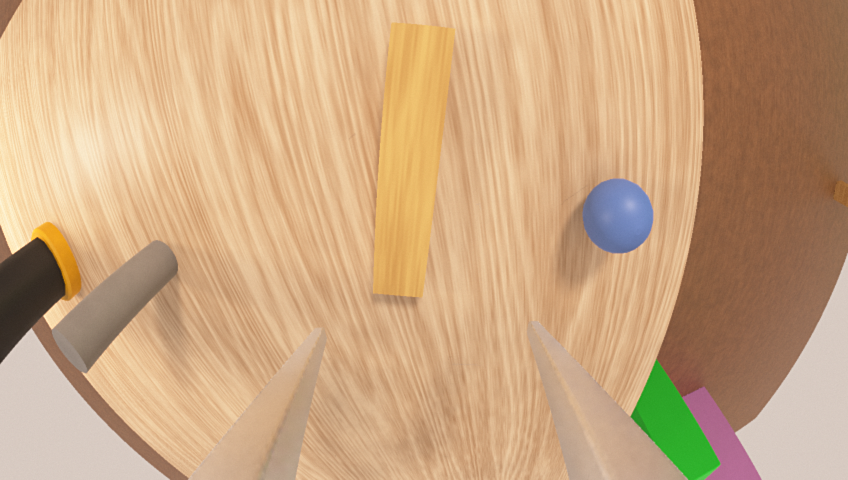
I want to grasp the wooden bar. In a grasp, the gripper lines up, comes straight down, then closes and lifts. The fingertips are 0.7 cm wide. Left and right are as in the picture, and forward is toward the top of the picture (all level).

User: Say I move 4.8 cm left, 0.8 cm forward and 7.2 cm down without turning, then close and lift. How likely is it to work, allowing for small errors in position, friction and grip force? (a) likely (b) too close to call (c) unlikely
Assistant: c

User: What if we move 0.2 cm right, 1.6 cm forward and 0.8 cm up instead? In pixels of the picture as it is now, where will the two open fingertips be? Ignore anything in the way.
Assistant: (318, 314) and (548, 306)

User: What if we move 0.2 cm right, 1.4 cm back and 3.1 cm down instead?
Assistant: (349, 312) and (510, 307)

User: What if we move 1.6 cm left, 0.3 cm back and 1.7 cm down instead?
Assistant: (301, 310) and (480, 308)

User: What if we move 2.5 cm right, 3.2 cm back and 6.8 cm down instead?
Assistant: (399, 298) and (526, 292)

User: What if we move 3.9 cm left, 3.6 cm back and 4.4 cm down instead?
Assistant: (291, 324) and (427, 325)

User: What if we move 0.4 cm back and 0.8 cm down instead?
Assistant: (331, 328) and (520, 322)

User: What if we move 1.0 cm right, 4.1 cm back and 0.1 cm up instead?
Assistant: (362, 398) and (531, 390)
